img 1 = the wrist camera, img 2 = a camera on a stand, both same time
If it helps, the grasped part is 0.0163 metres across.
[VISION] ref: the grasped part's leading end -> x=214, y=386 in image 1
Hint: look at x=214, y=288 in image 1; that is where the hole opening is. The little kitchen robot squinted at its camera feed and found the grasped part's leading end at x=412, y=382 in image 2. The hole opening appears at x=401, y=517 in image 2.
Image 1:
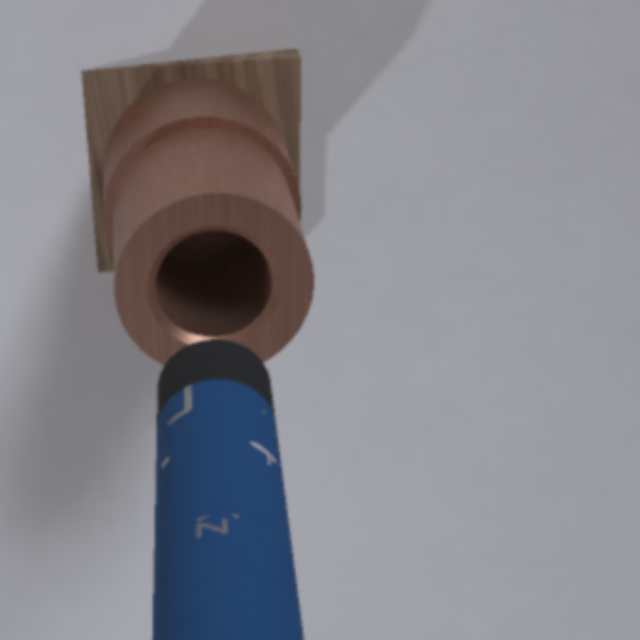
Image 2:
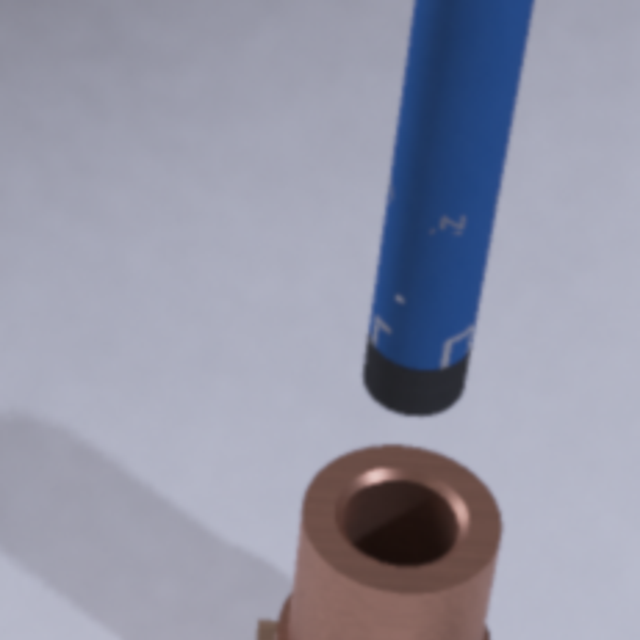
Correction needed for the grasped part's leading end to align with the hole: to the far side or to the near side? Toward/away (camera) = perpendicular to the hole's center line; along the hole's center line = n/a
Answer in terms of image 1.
Far side
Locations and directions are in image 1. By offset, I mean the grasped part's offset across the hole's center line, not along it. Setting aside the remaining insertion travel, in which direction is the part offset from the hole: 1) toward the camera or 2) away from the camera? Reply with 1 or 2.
1
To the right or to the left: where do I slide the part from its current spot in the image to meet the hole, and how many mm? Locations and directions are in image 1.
To the right, 2.3 mm
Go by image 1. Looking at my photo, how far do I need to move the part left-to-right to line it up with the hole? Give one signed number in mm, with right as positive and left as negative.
+2.3 mm
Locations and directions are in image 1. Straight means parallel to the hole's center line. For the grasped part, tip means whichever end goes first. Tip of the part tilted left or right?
Right
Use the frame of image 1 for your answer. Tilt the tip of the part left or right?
Left
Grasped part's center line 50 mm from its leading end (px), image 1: x=225, y=608
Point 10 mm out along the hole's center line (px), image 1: x=218, y=314
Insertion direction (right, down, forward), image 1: [-0.03, -0.52, 0.85]
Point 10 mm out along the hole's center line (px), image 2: x=407, y=479
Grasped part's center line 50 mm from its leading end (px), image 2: x=447, y=164
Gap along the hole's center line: 36.2 mm
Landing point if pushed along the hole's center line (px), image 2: x=392, y=527
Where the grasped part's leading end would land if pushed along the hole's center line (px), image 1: x=199, y=280
